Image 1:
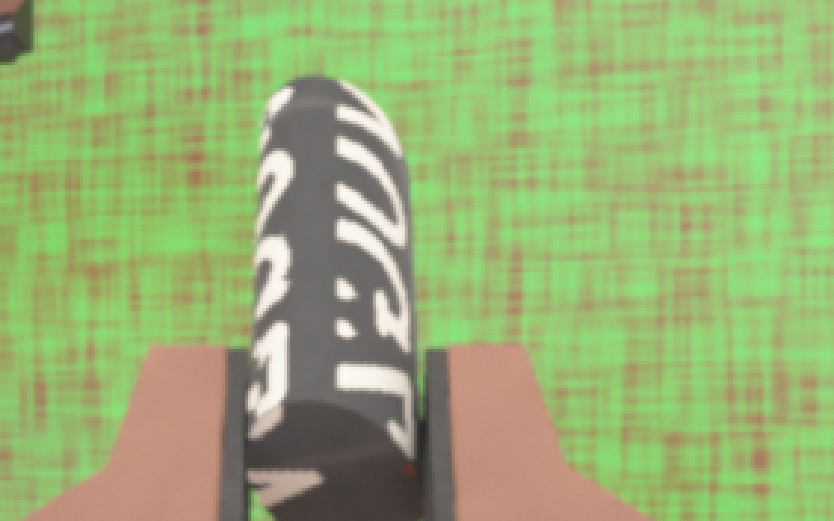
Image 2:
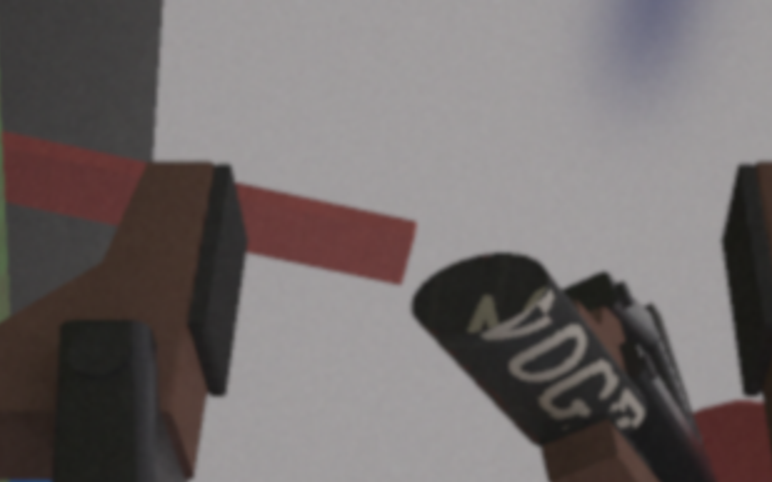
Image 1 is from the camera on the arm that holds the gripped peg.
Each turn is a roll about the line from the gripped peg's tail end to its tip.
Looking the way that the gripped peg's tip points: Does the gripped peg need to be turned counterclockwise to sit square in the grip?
No
